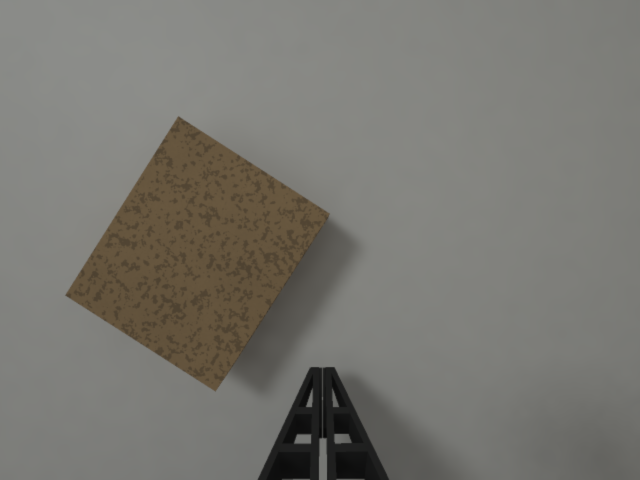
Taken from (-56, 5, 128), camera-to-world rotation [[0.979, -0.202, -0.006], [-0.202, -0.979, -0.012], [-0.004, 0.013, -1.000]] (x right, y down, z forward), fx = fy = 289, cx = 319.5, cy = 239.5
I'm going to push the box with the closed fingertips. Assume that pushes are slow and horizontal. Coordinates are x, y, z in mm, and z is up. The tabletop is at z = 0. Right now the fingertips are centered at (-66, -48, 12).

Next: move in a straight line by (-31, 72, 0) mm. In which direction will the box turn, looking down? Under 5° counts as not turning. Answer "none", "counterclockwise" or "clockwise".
counterclockwise
